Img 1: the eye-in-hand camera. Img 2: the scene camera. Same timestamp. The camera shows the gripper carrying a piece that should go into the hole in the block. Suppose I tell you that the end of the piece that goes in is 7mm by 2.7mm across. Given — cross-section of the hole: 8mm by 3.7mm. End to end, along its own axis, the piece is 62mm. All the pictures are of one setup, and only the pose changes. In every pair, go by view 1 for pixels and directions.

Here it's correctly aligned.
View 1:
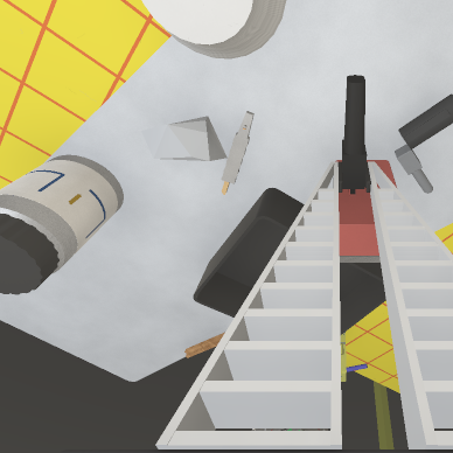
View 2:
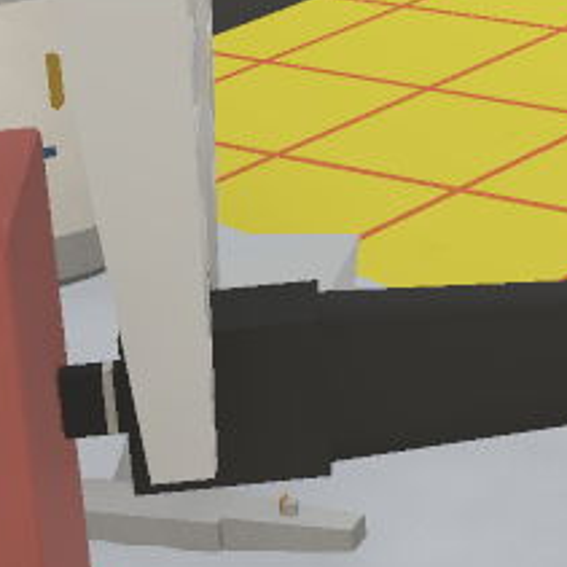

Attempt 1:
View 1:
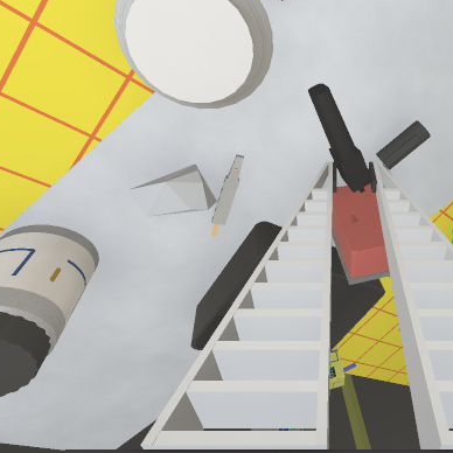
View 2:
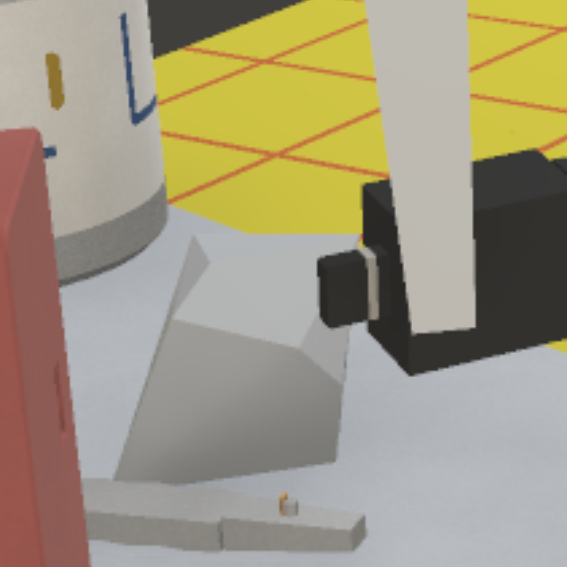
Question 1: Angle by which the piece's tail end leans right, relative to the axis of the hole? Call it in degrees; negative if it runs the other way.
-20
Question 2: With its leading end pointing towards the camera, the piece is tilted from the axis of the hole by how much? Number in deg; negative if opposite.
-7
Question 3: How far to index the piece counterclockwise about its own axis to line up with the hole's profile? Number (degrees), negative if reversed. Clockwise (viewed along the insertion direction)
-6
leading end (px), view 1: (360, 189)

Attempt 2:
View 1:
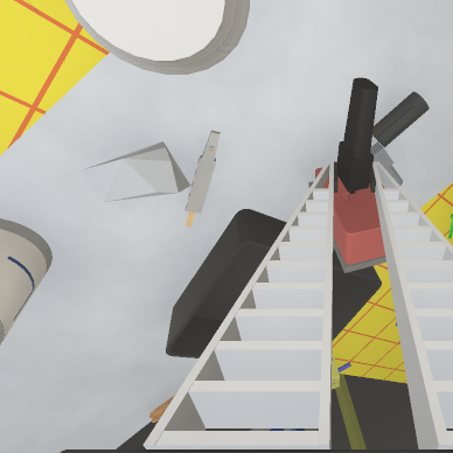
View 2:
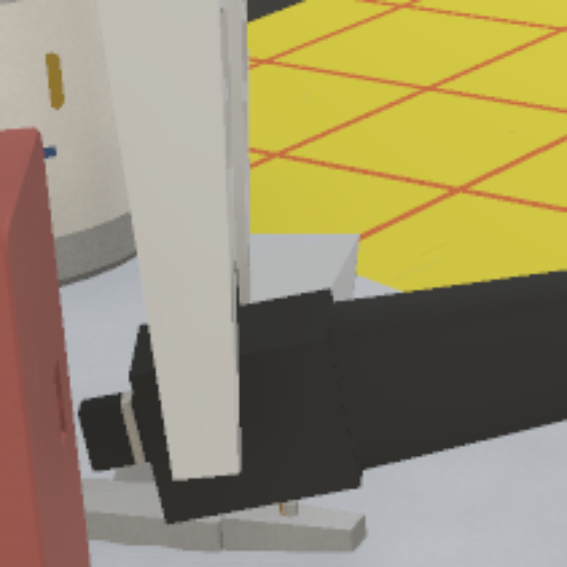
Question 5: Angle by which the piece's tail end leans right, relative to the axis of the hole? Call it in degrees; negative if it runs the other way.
5
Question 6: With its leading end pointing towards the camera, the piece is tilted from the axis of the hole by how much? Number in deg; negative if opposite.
-5
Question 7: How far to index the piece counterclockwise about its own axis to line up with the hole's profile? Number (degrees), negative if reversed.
-4
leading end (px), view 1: (350, 189)

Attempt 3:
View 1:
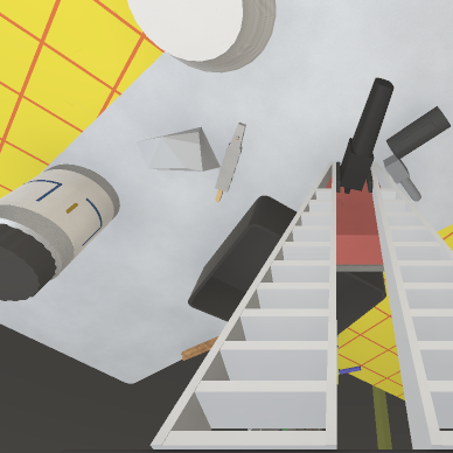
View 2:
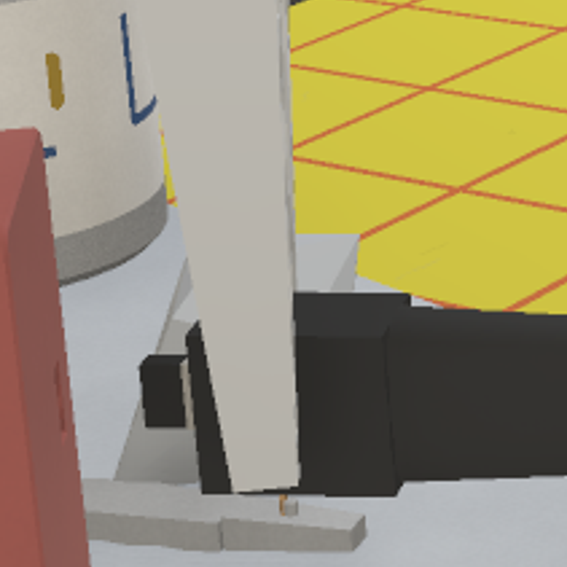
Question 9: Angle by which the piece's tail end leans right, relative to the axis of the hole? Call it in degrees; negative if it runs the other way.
15
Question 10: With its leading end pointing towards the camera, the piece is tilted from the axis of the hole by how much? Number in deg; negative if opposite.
1
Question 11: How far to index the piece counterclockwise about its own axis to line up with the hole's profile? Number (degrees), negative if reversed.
0
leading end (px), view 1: (346, 190)

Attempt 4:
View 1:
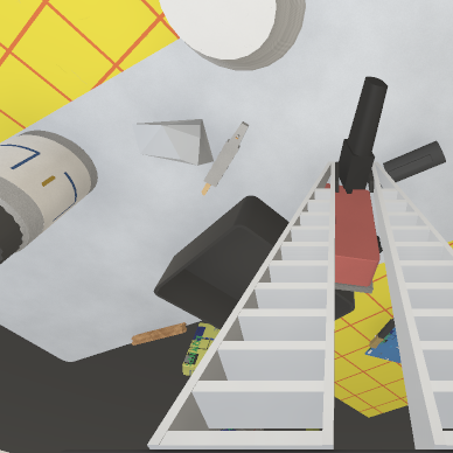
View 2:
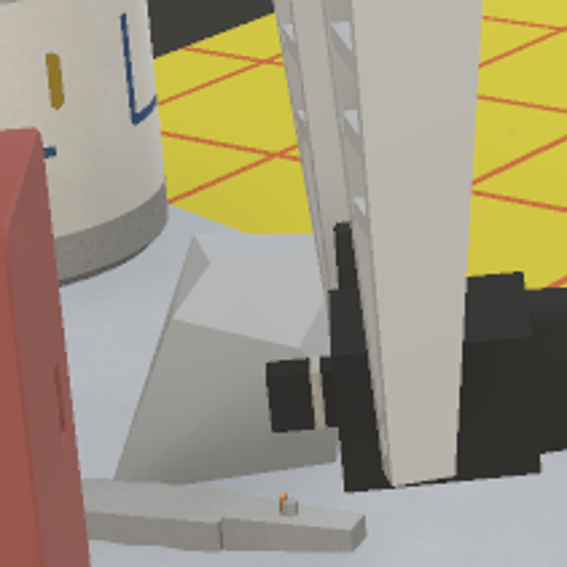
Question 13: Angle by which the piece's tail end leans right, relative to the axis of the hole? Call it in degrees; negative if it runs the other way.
0
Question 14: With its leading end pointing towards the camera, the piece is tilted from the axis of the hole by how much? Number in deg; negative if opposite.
0
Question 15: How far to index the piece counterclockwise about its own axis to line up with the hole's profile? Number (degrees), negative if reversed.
-13
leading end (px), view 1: (347, 190)
